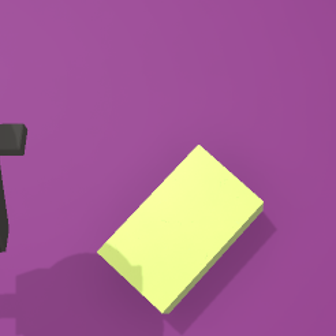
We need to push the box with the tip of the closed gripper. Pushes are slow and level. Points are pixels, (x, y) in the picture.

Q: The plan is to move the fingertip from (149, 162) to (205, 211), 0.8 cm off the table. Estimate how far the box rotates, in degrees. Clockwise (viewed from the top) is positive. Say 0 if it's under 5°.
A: 32
